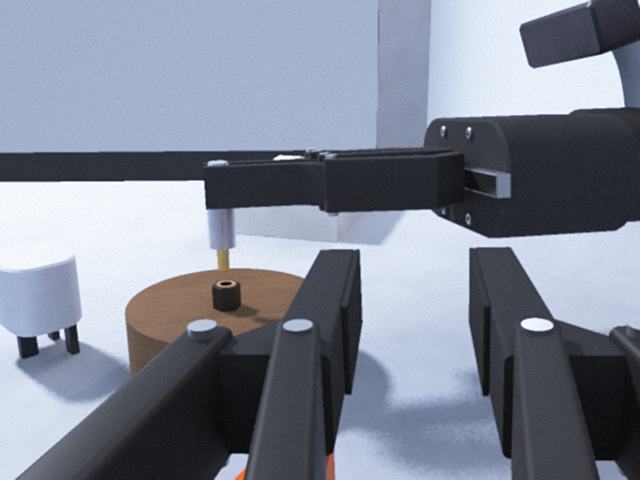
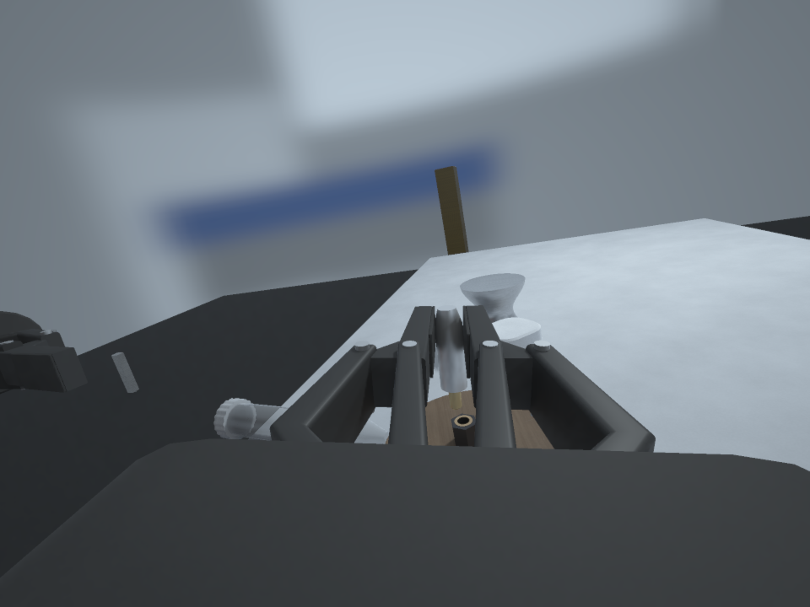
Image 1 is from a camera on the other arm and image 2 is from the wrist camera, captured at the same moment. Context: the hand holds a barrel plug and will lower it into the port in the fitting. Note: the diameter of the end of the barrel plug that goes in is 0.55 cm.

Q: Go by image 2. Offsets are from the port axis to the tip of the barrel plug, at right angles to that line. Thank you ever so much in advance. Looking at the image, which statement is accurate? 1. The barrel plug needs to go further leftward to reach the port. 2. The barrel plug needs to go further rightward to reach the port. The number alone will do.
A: 2
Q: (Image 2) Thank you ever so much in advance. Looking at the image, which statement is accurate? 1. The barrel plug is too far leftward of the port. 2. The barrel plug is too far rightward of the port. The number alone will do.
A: 1
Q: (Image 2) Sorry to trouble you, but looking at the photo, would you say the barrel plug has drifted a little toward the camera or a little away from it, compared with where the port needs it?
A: away
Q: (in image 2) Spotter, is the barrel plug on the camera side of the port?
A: No
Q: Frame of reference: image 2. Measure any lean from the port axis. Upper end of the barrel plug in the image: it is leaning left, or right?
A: right
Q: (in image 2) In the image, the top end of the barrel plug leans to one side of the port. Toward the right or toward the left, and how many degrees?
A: Toward the right, 4°
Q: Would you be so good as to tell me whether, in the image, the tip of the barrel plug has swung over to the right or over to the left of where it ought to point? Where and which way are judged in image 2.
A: It has swung 4° over to the left.
